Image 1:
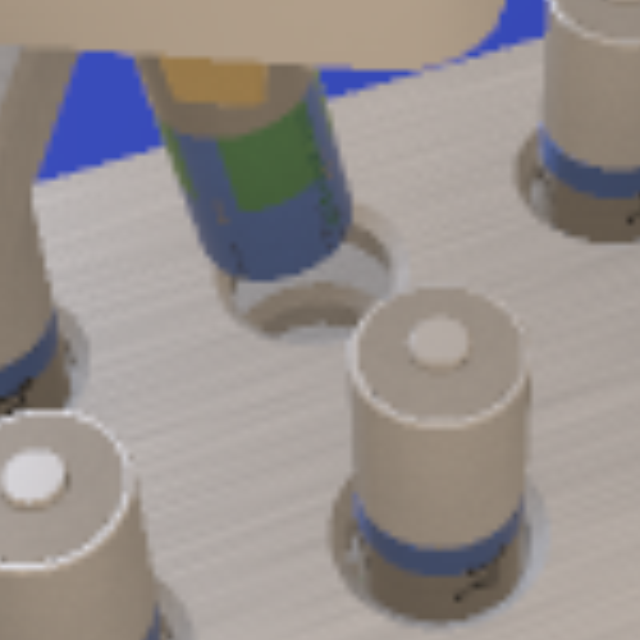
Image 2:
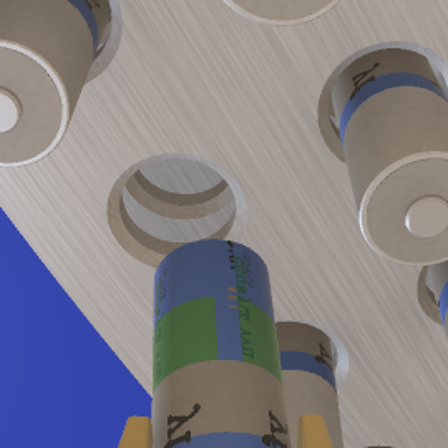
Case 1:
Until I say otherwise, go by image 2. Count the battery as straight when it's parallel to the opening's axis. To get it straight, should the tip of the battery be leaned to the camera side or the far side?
Lean it 7.2° to the far side.
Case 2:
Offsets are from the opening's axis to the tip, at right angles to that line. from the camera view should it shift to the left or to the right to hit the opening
to the left
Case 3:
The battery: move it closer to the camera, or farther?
Closer
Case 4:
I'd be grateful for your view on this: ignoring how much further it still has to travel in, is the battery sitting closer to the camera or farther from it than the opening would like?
farther
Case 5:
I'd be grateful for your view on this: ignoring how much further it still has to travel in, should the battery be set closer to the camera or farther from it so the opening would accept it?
closer
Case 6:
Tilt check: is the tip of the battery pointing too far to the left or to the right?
left
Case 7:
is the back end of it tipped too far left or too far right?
right
